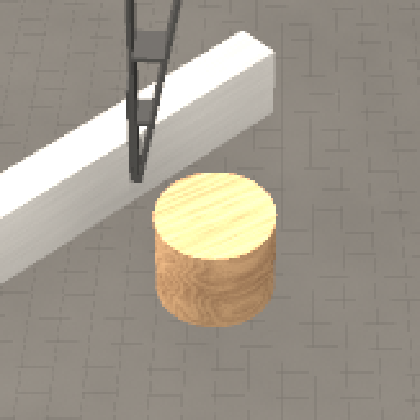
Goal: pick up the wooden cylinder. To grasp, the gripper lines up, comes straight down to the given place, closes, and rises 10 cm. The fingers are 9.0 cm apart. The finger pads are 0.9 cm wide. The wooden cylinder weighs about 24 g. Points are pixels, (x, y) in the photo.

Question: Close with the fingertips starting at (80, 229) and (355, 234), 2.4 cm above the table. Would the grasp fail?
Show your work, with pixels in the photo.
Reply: Way in: clear.
The fingers overlap it by 0.8 cm from their tips.
Width at the pads: 3.9 cm
Once gripped, the pads press on it head-on.
Weight: about 24 g
Center of mass: (215, 249), 0.0 cm horizontally from the middle of where it's gripped
The pads can hold that.
Answer: No.
